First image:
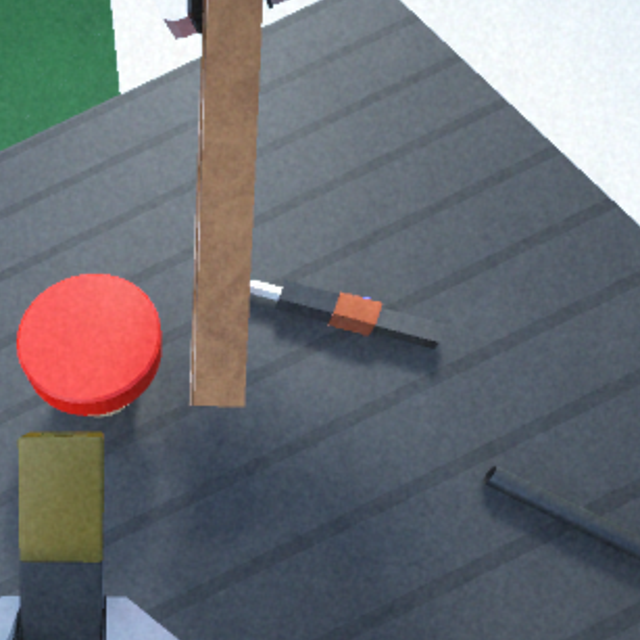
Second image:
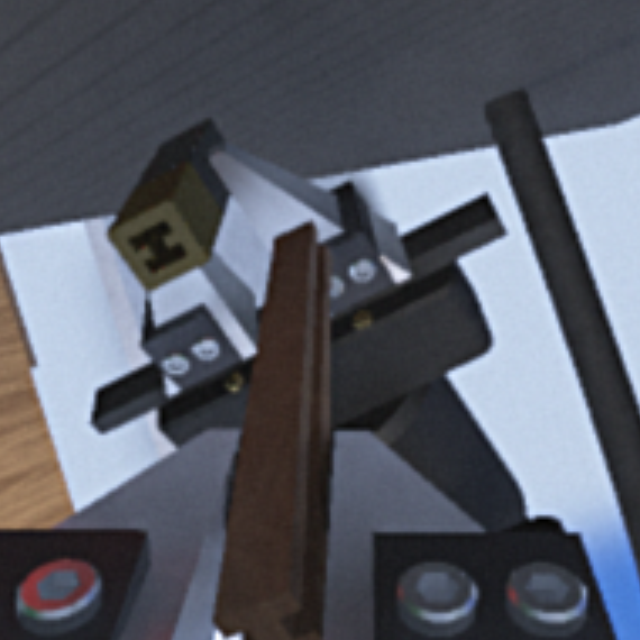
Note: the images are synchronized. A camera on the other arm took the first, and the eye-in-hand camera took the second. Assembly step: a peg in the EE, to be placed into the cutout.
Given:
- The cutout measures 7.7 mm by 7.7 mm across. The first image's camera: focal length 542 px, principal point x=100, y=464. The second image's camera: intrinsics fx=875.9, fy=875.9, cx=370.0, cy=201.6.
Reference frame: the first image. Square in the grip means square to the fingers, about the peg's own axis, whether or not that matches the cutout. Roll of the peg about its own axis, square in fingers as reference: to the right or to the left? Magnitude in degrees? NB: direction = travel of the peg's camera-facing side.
26° right
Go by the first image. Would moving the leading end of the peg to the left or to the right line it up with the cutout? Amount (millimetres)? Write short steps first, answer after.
Tip at x=215, y=405, cutout at x=63, y=434
Gap along the axis ≈ 5.3 mm
Pushed straight in, it lands at x=214, y=440
Its miss has a component of 149.9 px to the right
Scale that way ≈ 6.08 px/mm
Offset = 149.9 / 6.08 = 24.7 mm
So: 24.7 mm left
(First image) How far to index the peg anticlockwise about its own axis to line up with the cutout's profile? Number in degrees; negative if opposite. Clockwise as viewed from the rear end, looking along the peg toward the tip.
+3
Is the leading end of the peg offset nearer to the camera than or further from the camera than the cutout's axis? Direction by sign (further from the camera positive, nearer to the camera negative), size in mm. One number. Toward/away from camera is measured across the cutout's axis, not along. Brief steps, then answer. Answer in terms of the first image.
The first image: tip at x=215, y=405, cutout at x=63, y=434
The second image: tip at x=302, y=245, cutout at x=158, y=247
Let g be the gap along the axis, d the offset away from the first image's camera, and s the offset to the right in the first image
s ≈ 24.6 mm
In the first image it looks 4.4 mm out along the axis: 1.0 g + 0.07 d - 0.01 s = 4.4
In the second image it looks 22.2 mm across the axis (right is positive): -0.79 d + 0.61 s = 22.2
Solving: g = 5.3 mm, d = -9.1 mm
So: -9.1
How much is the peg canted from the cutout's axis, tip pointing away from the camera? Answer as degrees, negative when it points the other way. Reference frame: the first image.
0
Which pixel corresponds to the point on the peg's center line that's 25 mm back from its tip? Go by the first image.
x=222, y=235
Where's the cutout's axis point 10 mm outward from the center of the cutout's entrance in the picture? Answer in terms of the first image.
x=63, y=376
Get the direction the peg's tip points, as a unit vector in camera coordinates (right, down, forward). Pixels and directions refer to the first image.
[-0.01, 0.99, 0.13]
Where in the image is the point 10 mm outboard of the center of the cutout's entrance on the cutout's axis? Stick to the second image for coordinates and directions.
x=146, y=271
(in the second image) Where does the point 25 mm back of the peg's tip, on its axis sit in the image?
x=297, y=314
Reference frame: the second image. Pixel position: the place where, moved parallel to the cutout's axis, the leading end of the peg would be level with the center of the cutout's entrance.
x=303, y=233
